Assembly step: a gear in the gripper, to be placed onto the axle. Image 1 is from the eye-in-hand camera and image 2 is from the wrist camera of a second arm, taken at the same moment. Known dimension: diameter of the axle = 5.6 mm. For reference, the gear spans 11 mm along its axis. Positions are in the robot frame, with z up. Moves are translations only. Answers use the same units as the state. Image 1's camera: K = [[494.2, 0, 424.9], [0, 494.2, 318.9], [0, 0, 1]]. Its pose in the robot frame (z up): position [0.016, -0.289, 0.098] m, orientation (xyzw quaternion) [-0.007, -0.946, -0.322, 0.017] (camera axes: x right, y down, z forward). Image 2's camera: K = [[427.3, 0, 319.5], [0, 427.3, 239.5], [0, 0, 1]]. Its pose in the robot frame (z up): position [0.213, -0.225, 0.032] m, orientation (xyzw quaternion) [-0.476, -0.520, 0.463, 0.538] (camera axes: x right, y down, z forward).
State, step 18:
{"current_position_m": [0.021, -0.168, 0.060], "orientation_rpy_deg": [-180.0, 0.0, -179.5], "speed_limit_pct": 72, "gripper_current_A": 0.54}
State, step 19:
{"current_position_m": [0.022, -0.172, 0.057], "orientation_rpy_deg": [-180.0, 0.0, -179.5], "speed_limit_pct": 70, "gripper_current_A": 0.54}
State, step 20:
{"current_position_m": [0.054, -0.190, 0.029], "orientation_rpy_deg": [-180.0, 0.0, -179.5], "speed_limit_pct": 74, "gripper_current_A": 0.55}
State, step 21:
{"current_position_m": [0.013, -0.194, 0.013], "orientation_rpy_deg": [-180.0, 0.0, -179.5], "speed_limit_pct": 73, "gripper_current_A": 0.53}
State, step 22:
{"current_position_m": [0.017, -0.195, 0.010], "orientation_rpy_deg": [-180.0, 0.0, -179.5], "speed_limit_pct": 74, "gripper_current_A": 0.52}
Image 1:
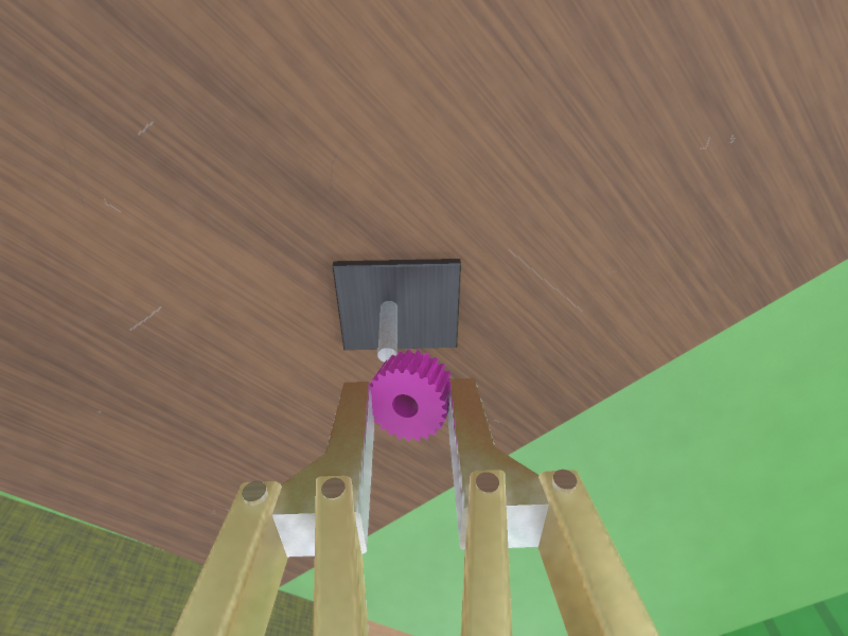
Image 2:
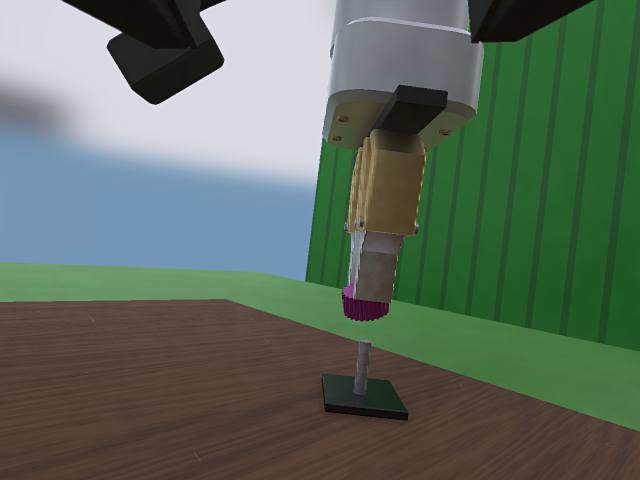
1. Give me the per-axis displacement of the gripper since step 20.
[-0.037, -0.005, -0.019]
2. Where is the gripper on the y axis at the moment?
-0.195
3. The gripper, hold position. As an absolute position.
[0.017, -0.195, 0.010]
